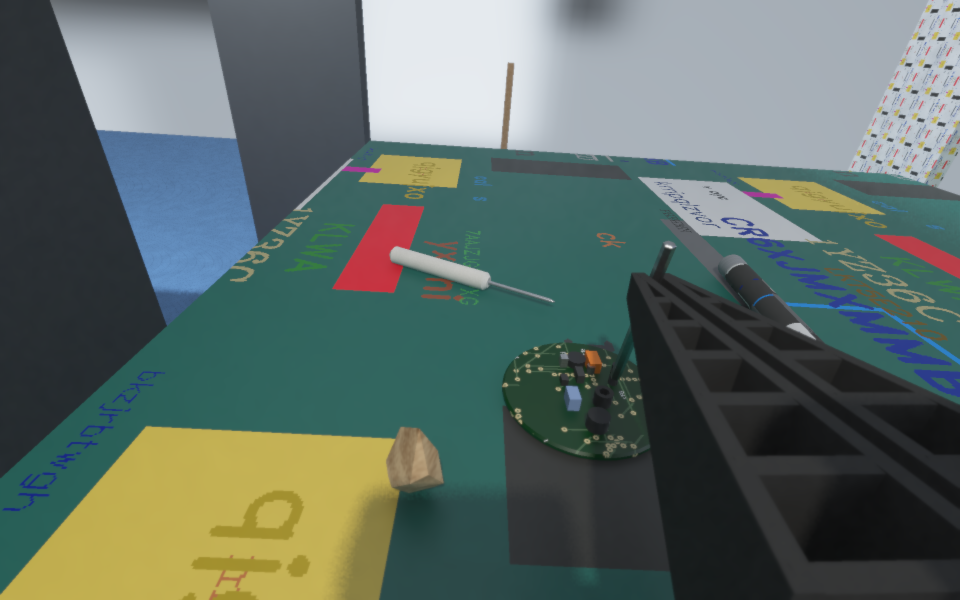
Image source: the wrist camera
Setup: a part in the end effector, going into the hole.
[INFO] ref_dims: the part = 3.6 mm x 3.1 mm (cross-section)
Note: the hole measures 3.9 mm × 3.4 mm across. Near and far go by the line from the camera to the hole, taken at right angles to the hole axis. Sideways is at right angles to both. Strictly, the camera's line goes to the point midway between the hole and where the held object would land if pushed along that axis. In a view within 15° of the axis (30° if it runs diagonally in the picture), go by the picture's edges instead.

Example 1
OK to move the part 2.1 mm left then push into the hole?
No. Tilt the part's top 5° left and 9° to the far side, pivoting on its tip. Then make that move, and push it straight in.
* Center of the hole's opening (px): (604, 391)
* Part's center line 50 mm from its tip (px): (663, 259)
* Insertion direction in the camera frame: [-0.06, 0.86, 0.51]
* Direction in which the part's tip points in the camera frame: [-0.07, 0.76, 0.65]
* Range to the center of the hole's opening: 16.9 cm
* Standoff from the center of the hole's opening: 7.6 mm
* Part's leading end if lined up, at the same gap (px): (608, 375)
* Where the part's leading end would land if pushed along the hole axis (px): (610, 393)
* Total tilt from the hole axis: 10°
